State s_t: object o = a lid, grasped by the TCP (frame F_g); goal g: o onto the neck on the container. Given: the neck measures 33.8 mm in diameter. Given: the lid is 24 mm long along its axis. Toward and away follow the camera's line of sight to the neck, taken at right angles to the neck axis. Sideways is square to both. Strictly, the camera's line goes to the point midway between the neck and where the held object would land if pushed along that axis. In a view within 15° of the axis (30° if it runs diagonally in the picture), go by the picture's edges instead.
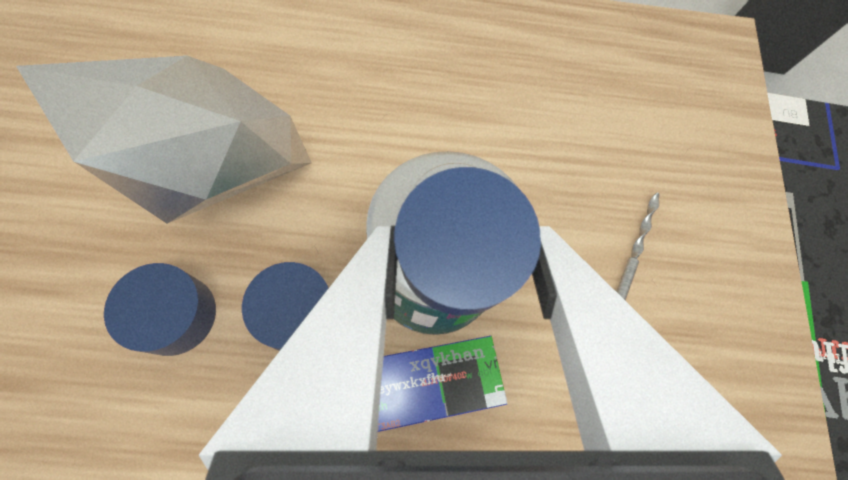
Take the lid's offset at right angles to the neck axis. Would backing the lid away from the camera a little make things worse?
No

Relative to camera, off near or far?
Near

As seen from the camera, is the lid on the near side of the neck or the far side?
near

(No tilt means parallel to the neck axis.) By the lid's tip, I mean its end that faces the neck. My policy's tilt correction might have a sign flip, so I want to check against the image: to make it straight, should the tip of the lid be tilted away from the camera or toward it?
The tip should be tilted toward the camera.

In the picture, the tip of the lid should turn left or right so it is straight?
left

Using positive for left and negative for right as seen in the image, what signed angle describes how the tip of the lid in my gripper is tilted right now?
-2°

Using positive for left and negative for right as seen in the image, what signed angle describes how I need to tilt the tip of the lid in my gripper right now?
2°

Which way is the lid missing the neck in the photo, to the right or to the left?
It's missing it to the right.

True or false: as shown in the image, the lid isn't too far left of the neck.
True

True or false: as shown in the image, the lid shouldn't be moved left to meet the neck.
False
